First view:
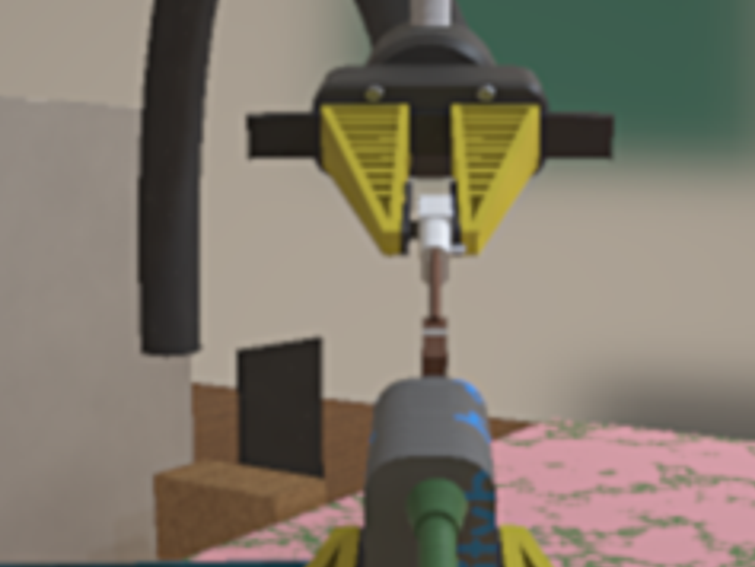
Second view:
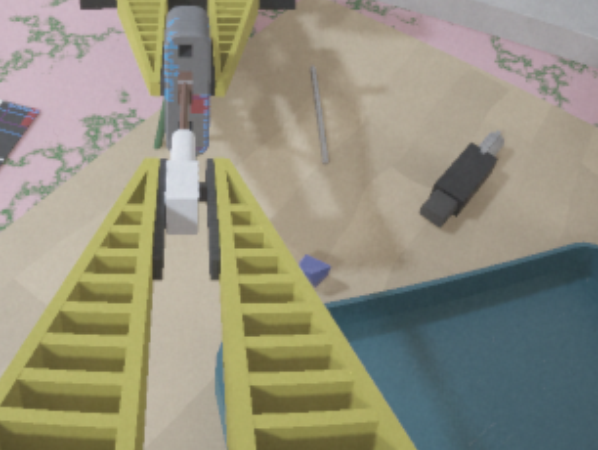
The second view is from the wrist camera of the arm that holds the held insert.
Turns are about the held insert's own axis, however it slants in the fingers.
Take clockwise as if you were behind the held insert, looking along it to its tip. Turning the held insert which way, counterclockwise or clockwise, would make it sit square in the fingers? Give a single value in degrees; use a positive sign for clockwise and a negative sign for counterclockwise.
0
